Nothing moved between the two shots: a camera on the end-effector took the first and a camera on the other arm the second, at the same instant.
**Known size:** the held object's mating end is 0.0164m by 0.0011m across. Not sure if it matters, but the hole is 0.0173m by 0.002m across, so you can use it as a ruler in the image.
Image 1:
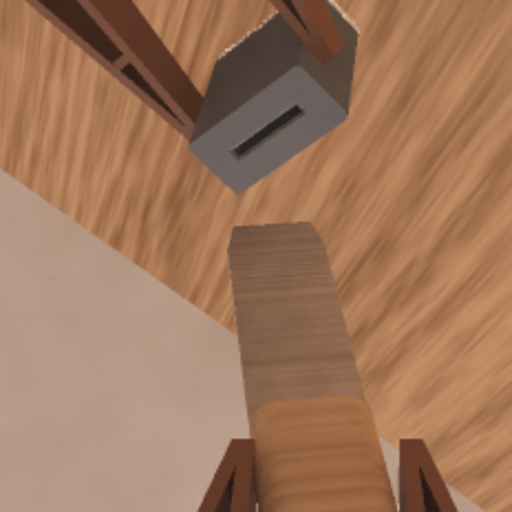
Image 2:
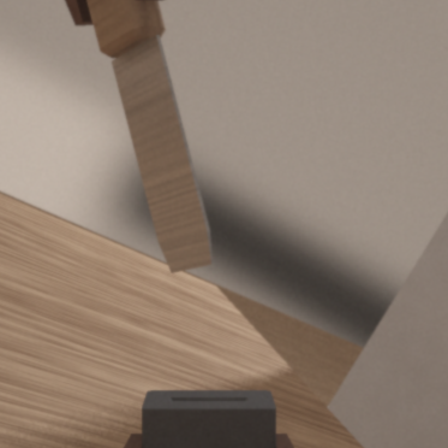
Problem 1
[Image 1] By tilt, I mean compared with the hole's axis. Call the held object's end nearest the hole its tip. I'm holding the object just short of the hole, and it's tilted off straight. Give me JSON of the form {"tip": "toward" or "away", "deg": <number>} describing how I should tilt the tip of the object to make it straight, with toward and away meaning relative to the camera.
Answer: {"tip": "toward", "deg": 10}
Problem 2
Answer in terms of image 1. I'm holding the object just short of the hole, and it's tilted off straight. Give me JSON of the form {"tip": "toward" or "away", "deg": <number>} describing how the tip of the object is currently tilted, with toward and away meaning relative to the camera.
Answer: {"tip": "away", "deg": 10}
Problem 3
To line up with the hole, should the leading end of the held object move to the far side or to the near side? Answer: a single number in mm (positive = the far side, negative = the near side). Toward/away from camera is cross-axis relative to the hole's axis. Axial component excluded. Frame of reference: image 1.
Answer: 1.7
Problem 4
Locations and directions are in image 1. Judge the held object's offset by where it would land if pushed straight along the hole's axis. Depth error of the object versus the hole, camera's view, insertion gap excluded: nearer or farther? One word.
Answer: nearer
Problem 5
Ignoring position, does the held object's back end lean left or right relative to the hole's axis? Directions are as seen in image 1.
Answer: Right
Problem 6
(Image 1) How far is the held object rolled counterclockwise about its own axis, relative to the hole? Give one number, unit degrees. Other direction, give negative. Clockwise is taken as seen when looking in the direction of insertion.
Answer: -41
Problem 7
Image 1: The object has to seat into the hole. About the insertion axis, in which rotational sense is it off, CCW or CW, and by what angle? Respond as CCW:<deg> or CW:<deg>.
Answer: CW:41
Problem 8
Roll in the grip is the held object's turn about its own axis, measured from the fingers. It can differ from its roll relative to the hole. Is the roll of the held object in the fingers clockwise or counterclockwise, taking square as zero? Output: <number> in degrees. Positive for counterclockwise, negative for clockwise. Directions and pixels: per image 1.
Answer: 0
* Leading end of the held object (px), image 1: (271, 225)
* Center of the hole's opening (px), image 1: (266, 132)
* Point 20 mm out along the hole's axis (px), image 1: (253, 192)
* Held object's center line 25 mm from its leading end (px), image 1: (286, 304)
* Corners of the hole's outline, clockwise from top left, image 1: (231, 151), (295, 105), (302, 112), (238, 158)
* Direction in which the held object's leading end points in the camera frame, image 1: [-0.12, -0.39, 0.91]
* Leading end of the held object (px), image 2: (191, 268)
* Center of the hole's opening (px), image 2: (208, 399)
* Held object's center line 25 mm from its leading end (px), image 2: (165, 166)
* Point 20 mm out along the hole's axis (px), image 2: (208, 314)
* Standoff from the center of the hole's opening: 30.5 mm
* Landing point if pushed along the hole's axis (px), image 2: (191, 396)
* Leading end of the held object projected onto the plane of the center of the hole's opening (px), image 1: (290, 129)
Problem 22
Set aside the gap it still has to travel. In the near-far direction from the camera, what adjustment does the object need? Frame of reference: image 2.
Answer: Move it nearer the camera.
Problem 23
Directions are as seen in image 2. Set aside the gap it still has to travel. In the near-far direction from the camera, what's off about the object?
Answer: It's too far from the camera.
